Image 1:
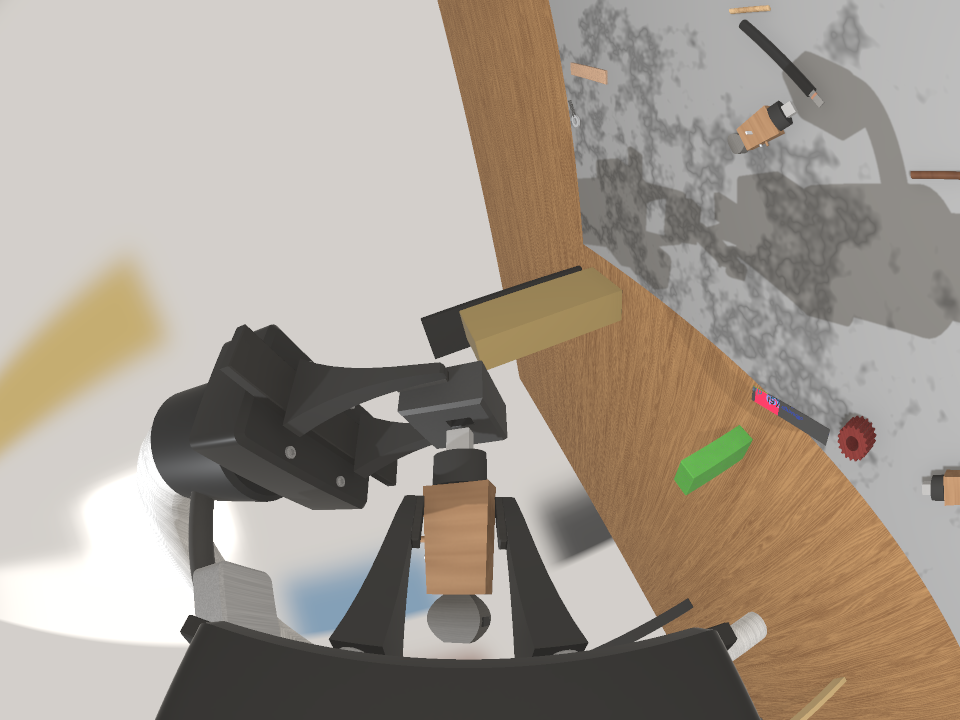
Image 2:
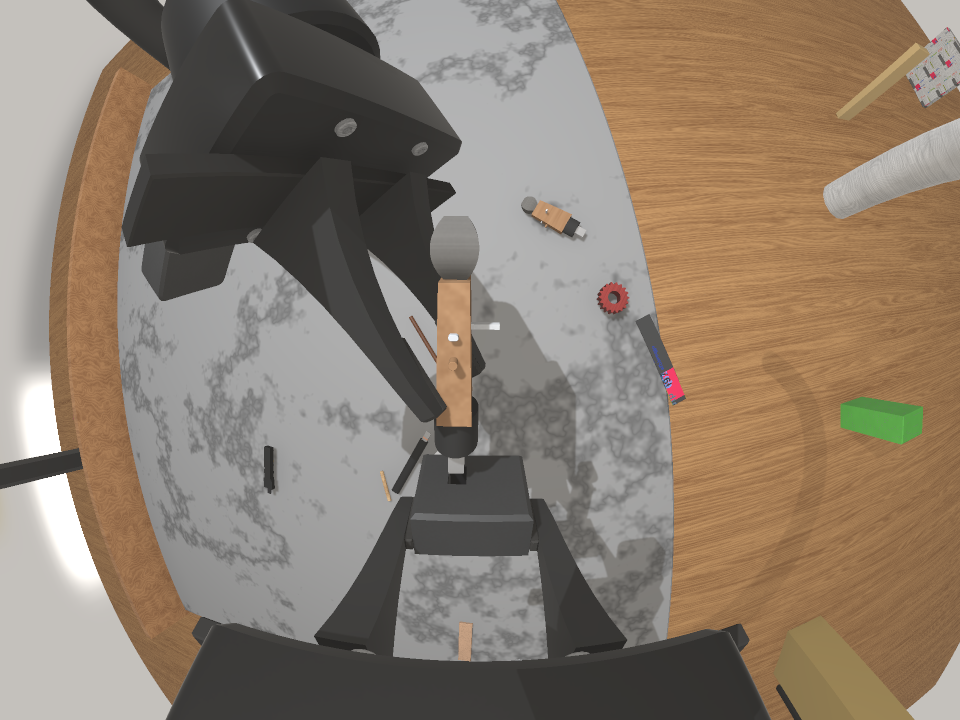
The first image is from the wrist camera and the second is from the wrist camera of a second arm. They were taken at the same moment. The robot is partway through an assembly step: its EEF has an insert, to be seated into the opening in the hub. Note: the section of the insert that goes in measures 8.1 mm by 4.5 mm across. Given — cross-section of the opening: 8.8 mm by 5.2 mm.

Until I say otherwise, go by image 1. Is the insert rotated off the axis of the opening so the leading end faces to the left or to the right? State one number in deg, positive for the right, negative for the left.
0
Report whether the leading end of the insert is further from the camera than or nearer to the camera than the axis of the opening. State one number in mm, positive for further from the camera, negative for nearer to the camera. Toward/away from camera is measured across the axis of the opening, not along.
-0.2
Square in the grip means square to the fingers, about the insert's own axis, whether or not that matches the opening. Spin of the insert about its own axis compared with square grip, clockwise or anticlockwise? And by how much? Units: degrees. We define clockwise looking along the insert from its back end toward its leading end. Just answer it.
21° anticlockwise
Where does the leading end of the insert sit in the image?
(459, 431)
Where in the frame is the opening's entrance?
(460, 422)
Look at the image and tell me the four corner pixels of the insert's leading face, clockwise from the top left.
(447, 430), (468, 427), (472, 432), (451, 435)
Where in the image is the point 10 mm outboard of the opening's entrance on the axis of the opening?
(460, 448)
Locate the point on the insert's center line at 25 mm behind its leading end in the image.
(459, 501)
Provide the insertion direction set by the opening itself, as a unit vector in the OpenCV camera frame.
[-0.01, -0.80, 0.60]
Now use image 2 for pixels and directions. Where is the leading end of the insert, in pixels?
(456, 465)
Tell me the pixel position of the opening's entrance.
(457, 474)
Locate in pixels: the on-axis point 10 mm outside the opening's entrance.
(457, 447)
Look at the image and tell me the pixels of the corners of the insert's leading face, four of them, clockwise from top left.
(450, 458), (464, 458), (463, 473), (448, 473)
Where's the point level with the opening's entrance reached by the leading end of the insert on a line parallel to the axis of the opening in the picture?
(456, 474)
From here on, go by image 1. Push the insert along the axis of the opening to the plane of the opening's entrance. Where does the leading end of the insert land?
(460, 422)
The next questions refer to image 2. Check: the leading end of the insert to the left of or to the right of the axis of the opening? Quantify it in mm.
0.3 mm left
